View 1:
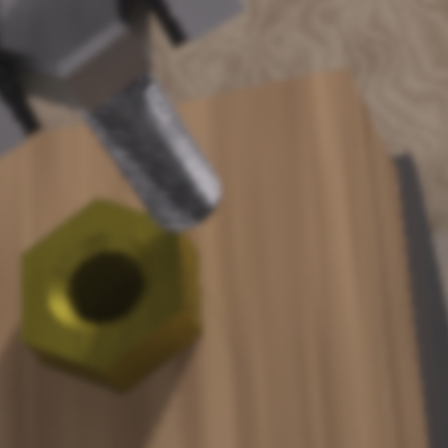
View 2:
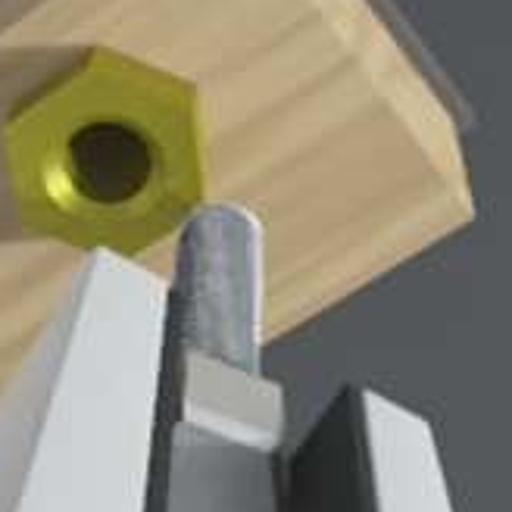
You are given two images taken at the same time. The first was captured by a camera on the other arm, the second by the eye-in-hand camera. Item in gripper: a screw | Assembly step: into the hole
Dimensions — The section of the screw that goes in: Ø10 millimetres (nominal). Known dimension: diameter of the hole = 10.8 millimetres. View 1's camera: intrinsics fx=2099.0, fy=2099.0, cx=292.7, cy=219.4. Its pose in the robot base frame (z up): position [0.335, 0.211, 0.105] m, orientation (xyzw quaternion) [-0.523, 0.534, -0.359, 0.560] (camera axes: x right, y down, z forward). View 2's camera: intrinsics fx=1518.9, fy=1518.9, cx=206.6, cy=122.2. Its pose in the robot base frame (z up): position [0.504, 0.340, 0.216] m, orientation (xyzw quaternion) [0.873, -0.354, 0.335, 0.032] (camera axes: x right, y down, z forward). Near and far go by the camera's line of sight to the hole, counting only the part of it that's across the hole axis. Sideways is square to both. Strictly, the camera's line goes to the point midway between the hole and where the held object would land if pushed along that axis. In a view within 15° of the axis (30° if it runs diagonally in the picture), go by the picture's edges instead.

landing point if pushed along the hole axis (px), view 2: (222, 221)
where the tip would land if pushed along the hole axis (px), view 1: (195, 213)
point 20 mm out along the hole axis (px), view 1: (42, 209)
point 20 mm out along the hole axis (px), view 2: (82, 252)

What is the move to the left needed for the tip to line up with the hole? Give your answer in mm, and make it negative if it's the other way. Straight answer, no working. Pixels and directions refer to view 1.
15.1

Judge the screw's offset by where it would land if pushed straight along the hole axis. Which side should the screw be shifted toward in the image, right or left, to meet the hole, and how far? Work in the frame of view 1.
Left, 15.1 mm
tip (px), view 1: (185, 198)
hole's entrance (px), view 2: (104, 169)

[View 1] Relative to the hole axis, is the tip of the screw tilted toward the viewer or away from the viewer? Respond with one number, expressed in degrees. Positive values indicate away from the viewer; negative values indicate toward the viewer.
1

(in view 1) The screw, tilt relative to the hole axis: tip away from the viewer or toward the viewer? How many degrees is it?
1° away
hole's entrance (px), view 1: (99, 281)
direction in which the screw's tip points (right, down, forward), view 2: [0.06, -0.42, 0.91]
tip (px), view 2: (220, 237)
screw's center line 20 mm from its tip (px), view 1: (134, 121)
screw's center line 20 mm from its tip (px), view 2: (211, 332)
